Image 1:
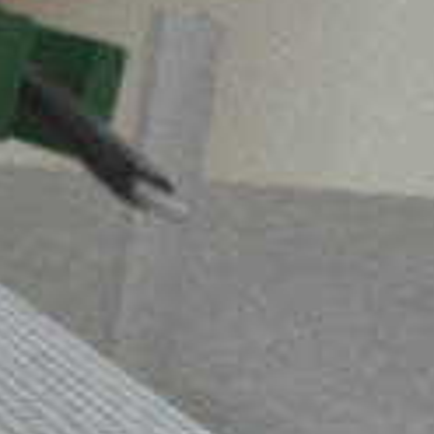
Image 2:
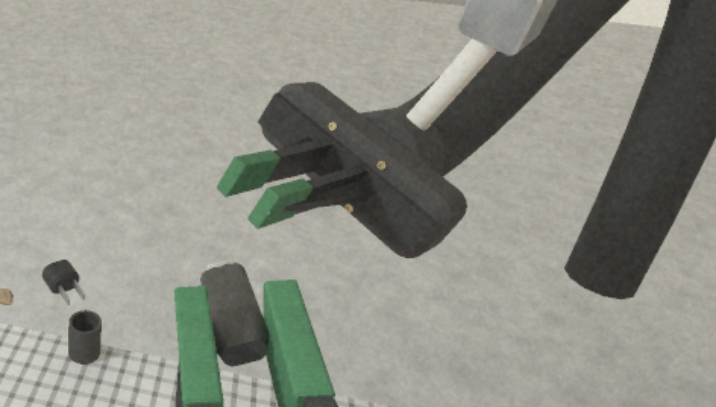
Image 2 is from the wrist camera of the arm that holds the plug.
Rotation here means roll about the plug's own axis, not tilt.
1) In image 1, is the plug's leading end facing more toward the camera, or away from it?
Toward
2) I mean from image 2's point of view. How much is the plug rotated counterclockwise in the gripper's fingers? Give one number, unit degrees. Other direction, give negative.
11
